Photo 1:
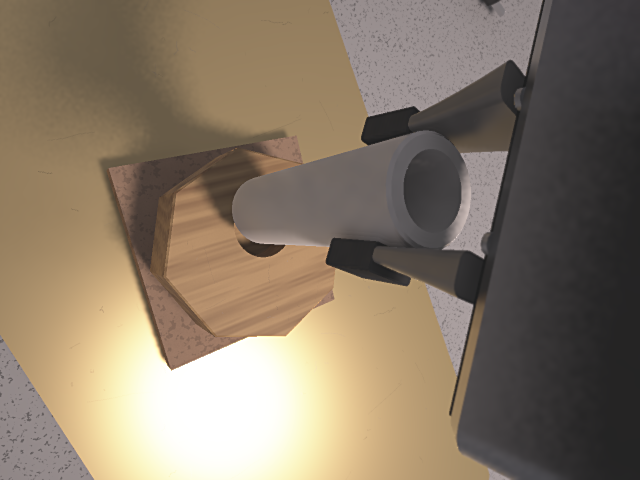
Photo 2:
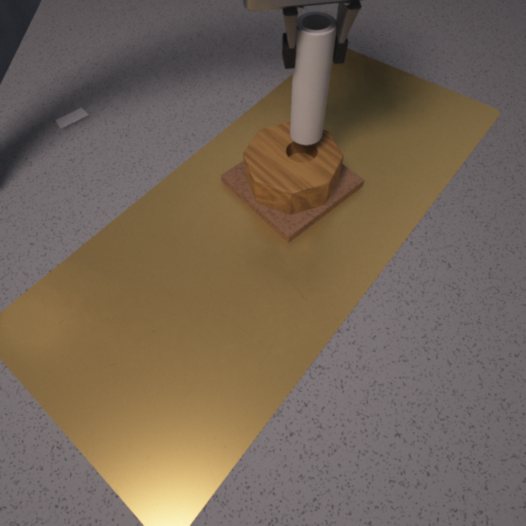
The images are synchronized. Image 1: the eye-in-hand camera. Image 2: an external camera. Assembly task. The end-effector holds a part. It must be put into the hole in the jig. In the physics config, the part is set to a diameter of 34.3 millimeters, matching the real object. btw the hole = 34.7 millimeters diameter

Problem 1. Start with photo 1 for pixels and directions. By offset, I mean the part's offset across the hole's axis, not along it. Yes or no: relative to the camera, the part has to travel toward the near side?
No

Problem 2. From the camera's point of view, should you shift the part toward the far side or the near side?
The far side

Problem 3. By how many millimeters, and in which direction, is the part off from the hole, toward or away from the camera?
6.5 mm toward the camera

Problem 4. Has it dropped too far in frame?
No

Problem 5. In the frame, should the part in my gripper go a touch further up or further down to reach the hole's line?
down

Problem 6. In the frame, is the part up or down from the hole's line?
It's up from the line in the frame.
